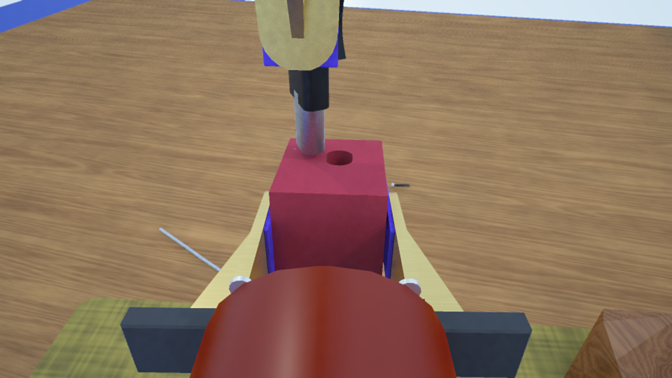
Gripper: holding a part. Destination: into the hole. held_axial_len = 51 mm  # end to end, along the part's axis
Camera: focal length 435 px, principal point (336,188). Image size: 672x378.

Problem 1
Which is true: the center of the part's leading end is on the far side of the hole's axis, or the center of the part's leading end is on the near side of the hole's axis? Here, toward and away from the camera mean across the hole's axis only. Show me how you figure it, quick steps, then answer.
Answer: Tip at (310,146), hole at (339,157)
Gap along the axis ≈ 2.6 mm
Pushed straight in, it lands at (310,154)
Its miss has a component of 3.7 px to the far side
Scale that way ≈ 1.21 px/mm
Offset = 3.7 / 1.21 = 3.1 mm
So: Far side

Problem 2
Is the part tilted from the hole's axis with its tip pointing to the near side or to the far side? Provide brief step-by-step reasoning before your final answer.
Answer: If it were straight, the part would be seen about 68° from end-on
It's seen about 59° from end-on
Its rear end leans 68 - 59 = 9° to the near side, so its tip points to the far side
So: Far side

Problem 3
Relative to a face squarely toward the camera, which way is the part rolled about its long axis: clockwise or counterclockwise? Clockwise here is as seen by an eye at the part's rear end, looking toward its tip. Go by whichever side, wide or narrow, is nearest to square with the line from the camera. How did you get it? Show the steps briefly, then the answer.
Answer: Across its tip, its midline runs from (299,148) to (321,144)
Square to the camera, that would run from (298,147) to (322,146)
So it's rolled about 19° counterclockwise
So: Counterclockwise

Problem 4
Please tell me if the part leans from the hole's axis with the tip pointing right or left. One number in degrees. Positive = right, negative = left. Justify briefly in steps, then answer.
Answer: Tip at (310,146)
20 mm back along its center line: (308,90)
If it were straight, that would be at (309,86)
The difference has a component of 0.7 px left
At about 3.25 px/mm, that's 0.7 / 3.25 = 0.2 mm
Its rear end leans asin(0.2 / 20) = 1° that way, so its tip points right
So: 1

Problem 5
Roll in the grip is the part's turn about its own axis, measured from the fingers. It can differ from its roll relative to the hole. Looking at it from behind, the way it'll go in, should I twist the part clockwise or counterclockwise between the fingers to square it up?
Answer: clockwise

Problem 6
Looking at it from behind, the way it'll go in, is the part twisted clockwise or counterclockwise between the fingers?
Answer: counterclockwise

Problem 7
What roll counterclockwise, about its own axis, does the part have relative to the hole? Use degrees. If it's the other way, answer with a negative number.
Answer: 25

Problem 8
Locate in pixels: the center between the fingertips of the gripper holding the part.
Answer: (306,53)

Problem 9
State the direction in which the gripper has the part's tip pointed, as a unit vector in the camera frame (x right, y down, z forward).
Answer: [0.00, 0.80, 0.60]
